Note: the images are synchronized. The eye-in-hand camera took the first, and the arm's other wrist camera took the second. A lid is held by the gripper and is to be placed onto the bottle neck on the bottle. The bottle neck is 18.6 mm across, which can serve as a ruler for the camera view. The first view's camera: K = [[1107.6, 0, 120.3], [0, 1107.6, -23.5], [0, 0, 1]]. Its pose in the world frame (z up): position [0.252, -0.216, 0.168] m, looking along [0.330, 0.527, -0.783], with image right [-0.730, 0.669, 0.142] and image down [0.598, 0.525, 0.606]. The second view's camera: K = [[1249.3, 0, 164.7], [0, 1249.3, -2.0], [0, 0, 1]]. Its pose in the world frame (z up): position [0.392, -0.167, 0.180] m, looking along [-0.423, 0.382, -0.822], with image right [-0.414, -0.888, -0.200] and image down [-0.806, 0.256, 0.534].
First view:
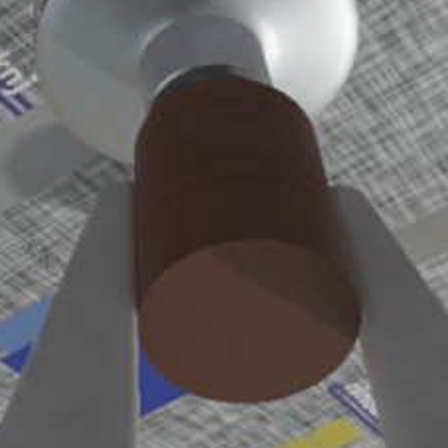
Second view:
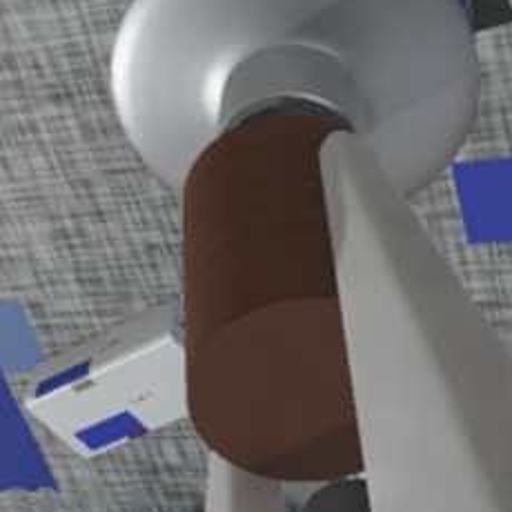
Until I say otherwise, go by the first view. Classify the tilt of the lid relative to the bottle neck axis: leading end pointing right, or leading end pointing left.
right

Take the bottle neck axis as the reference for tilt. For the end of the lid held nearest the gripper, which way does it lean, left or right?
left

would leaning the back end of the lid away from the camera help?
yes

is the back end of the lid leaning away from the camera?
no
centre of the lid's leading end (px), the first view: (225, 153)
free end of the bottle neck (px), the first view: (212, 114)
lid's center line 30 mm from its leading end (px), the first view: (248, 320)
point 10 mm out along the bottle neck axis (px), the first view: (223, 164)
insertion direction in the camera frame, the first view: [-0.08, -0.55, 0.83]
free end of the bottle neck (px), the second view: (288, 155)
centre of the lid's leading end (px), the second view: (284, 199)
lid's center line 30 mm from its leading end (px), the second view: (311, 388)
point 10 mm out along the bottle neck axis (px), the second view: (286, 207)
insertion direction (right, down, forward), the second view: [0.12, -0.51, 0.85]
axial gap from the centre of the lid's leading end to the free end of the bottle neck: 7.8 mm
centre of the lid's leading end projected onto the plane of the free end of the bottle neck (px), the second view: (287, 158)
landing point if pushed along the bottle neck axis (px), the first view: (216, 114)
